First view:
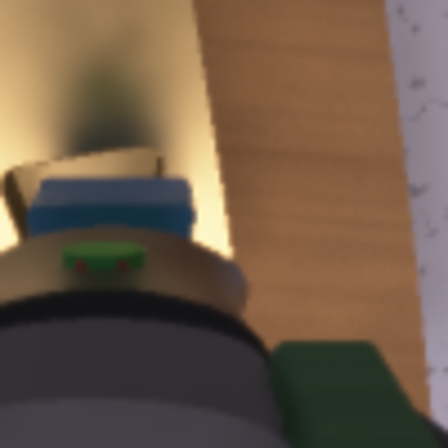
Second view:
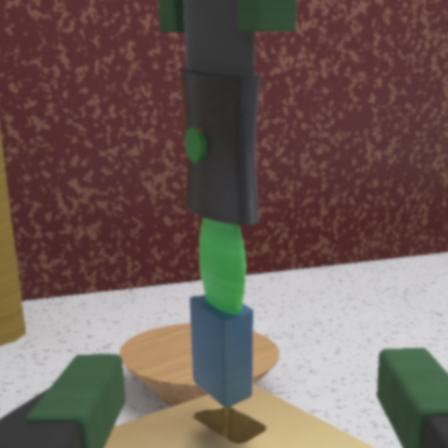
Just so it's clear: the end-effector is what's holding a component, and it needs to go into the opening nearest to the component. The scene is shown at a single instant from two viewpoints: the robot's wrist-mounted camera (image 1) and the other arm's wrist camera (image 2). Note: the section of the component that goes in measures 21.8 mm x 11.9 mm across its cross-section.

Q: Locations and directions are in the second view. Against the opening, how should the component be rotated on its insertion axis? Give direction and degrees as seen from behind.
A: Anticlockwise 8°
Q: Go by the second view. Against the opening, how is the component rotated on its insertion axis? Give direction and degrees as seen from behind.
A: Clockwise 8°
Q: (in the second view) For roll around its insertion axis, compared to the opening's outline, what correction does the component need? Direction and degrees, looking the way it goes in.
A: Counterclockwise 8°
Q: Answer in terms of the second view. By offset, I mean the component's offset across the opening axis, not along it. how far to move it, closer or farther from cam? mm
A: closer, 4 mm
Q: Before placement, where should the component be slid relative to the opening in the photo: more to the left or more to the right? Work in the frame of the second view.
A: It should be slid more to the right.
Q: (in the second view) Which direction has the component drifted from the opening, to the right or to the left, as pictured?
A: It has drifted to the left.
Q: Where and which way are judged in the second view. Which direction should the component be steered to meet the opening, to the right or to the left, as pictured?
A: It should be steered to the right.
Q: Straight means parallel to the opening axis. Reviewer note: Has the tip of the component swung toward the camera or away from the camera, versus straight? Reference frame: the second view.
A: The tip has swung 3° away from the camera.
